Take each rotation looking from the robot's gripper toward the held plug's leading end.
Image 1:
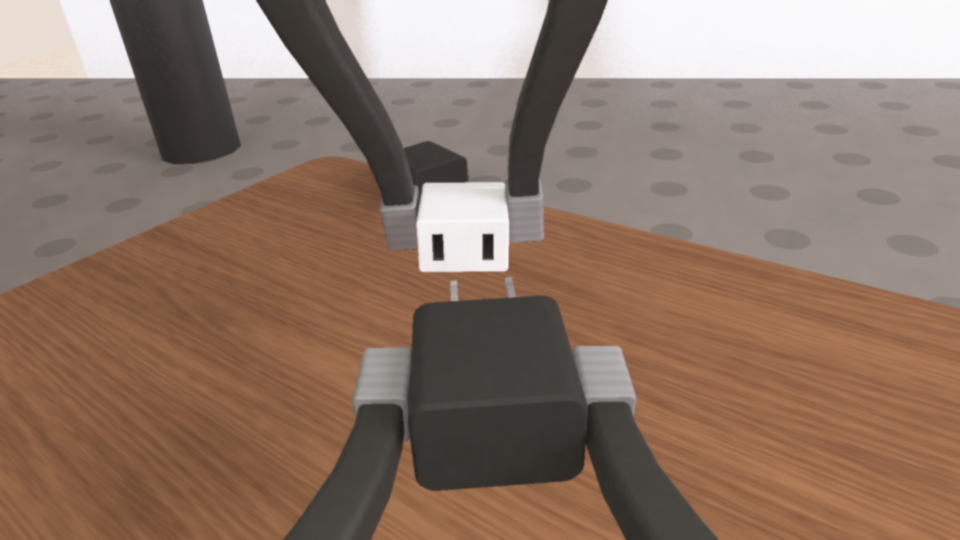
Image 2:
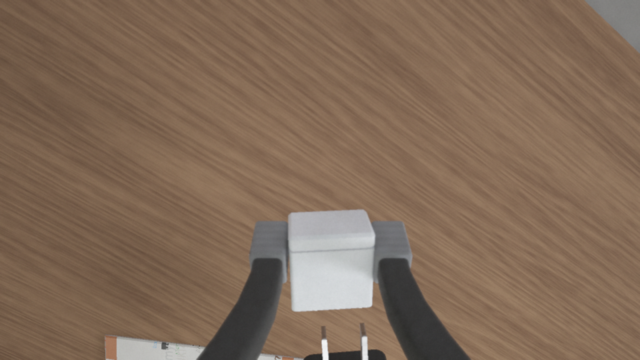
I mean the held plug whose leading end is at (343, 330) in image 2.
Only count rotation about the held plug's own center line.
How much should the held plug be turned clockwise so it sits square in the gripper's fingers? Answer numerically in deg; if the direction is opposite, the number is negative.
2
